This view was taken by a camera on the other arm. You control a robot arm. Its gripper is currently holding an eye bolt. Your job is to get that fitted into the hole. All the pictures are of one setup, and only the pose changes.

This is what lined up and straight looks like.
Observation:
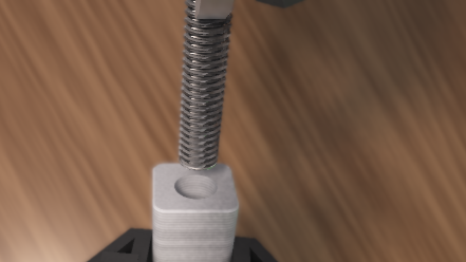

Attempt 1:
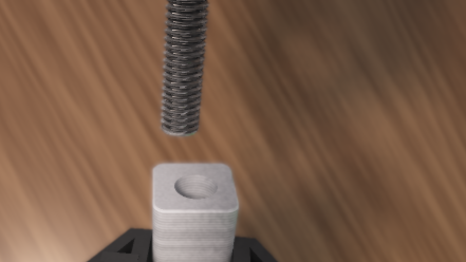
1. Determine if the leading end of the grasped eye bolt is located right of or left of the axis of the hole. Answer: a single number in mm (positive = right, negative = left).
-4.0
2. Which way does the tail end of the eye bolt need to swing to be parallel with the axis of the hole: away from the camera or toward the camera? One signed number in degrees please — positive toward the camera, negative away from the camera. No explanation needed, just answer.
5
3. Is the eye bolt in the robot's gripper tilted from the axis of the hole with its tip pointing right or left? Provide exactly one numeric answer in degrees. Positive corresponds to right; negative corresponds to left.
-1
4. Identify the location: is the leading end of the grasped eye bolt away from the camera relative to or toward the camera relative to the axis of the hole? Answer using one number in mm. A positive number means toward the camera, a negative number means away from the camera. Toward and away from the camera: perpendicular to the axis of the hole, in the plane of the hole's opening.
-5.8
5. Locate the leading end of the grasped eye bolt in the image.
[179, 129]
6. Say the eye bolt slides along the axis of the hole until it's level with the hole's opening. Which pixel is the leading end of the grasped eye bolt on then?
[177, 170]
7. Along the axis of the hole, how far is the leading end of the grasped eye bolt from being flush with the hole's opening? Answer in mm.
9.6 mm

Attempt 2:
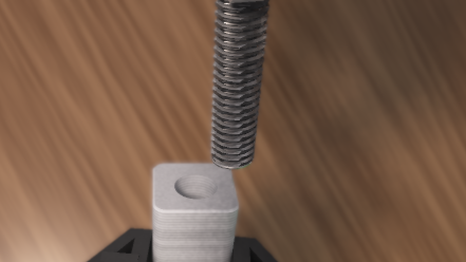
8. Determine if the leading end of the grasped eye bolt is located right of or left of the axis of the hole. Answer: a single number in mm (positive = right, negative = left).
6.3
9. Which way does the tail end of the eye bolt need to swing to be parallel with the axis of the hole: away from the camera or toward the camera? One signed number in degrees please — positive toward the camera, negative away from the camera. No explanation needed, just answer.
-3
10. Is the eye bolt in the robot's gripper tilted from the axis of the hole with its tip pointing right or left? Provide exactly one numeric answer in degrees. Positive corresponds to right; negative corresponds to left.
3
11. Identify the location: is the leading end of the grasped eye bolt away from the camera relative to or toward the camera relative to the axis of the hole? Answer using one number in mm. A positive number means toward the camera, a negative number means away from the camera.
6.4
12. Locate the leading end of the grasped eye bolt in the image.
[232, 158]
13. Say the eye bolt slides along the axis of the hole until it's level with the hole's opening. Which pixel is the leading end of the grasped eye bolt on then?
[225, 207]
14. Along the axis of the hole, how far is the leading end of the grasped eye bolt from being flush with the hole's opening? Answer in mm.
10.9 mm
